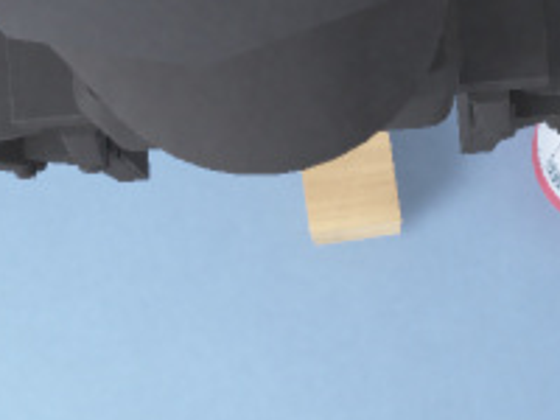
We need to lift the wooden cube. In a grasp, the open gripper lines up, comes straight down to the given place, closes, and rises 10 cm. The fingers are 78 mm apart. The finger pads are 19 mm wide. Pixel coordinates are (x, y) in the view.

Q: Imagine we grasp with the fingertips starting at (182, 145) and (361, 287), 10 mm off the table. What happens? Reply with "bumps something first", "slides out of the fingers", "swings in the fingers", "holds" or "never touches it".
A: slides out of the fingers
